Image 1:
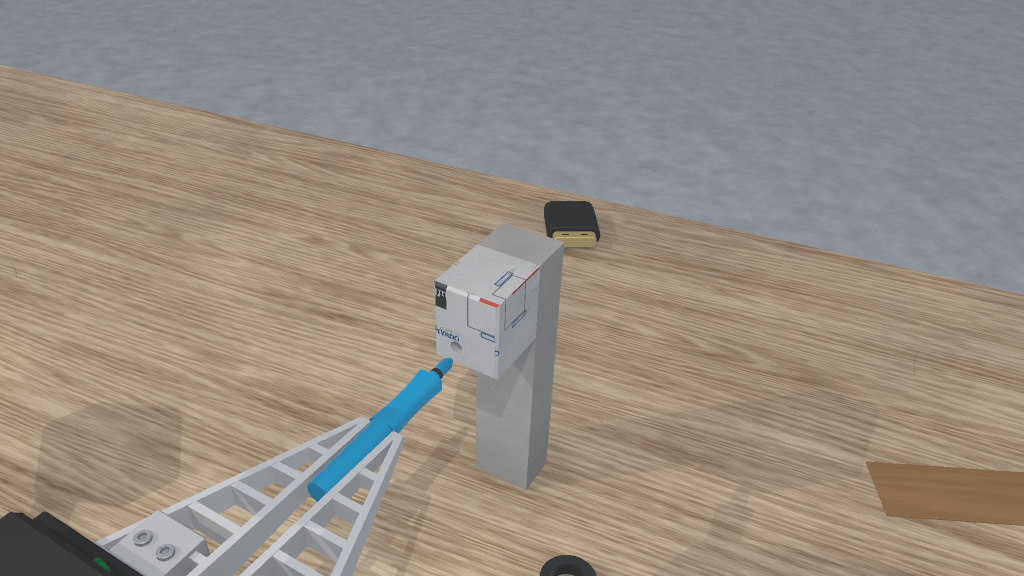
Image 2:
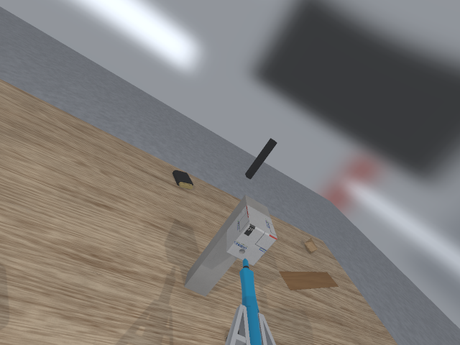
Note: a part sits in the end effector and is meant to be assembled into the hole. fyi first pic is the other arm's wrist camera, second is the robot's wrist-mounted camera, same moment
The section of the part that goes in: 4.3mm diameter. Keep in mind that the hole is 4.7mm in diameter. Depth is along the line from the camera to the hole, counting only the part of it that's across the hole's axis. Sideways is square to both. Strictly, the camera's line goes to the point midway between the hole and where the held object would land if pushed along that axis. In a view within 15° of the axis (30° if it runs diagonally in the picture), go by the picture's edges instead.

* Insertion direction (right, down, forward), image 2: [0.02, -0.35, 0.94]
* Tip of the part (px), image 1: [450, 360]
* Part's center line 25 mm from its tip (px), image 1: [406, 404]
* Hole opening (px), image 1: [456, 347]
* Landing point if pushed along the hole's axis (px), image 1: [461, 349]
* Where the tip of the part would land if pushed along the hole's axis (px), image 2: [244, 252]
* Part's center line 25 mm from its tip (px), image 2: [248, 290]
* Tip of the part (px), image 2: [245, 259]
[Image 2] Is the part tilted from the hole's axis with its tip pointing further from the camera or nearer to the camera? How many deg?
0°
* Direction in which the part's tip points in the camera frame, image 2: [0.01, -0.35, 0.94]
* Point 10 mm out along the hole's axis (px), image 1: [439, 363]
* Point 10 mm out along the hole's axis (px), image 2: [242, 261]
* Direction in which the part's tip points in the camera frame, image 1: [0.49, -0.49, 0.72]
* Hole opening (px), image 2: [241, 251]
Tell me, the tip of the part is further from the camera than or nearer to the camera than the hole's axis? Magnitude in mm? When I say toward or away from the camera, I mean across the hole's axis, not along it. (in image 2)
1 mm further
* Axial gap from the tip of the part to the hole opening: 7 mm
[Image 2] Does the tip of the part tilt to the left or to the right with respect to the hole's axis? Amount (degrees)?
1° left
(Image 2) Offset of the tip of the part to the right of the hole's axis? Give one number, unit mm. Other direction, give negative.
2
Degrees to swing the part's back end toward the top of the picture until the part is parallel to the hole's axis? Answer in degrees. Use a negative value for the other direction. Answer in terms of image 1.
0
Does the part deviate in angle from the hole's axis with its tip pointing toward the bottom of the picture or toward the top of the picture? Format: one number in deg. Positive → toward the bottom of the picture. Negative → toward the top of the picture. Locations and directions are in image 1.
0
